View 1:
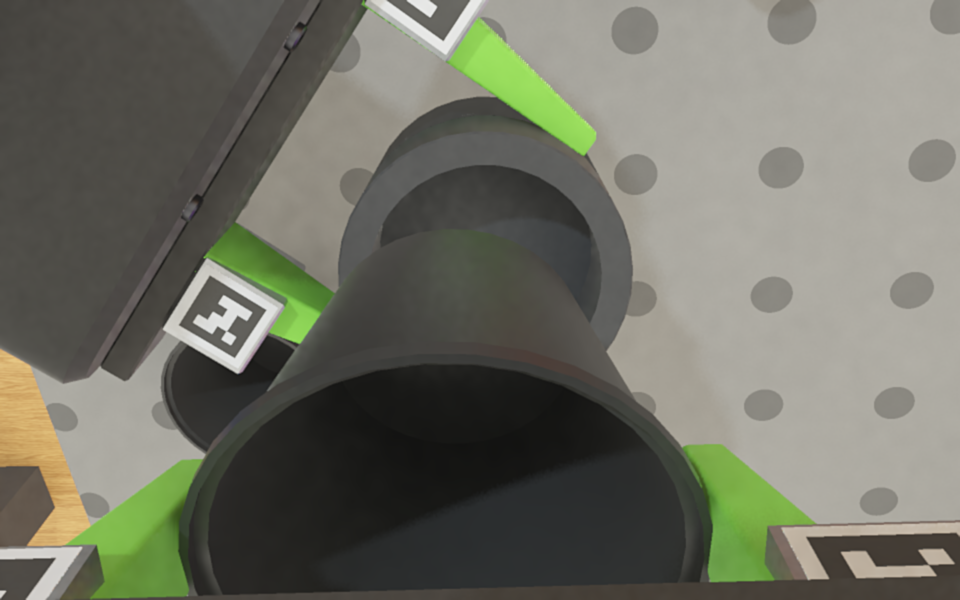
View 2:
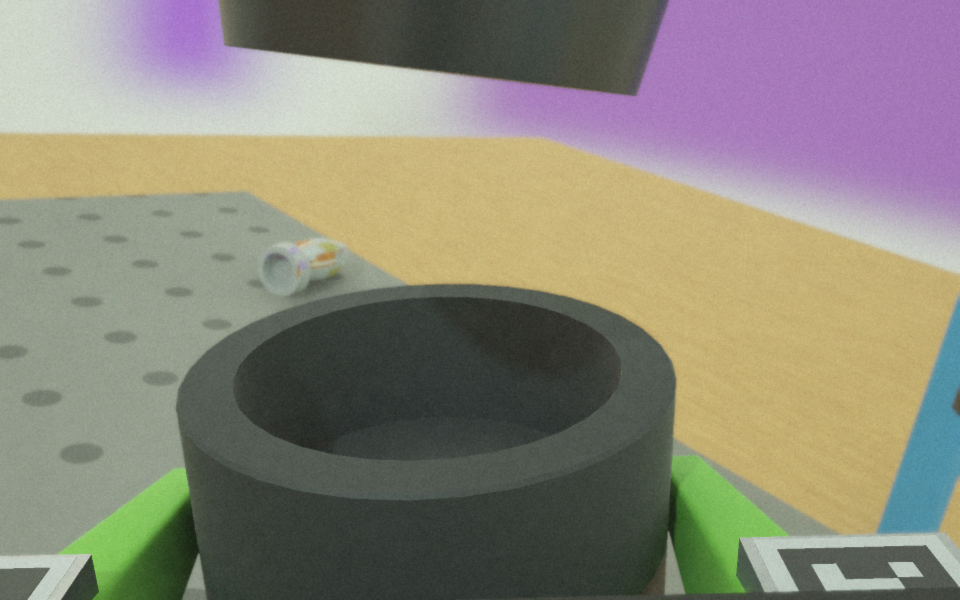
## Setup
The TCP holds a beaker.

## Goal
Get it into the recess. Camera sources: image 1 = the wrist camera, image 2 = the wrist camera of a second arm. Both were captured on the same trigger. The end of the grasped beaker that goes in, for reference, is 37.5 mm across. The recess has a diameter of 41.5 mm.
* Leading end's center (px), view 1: (454, 344)
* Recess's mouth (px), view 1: (485, 280)
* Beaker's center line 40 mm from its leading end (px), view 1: (448, 547)
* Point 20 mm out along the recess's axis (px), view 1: (485, 320)
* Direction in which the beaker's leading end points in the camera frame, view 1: [-0.01, -0.51, 0.86]
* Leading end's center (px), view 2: (434, 71)
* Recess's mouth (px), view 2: (429, 362)
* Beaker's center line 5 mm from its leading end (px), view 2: (439, 15)
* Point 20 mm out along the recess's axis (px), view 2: (420, 181)
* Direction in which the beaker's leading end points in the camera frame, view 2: [-0.12, 0.96, 0.24]
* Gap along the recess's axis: 31.2 mm
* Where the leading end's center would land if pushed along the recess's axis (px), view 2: (447, 377)
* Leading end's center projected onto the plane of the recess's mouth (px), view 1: (460, 277)

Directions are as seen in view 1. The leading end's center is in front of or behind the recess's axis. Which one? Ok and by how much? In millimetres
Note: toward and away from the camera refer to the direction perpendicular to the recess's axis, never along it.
In front, 0.3 mm

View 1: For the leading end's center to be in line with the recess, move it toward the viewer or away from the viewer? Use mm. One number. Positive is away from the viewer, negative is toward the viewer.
0.3

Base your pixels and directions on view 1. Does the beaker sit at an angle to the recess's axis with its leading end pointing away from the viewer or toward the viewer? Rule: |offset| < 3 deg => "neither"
Toward

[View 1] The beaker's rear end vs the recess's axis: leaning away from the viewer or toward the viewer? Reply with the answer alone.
Away

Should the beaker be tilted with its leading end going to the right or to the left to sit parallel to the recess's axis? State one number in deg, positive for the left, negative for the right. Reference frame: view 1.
-1.5

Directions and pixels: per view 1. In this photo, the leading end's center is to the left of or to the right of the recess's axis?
Left
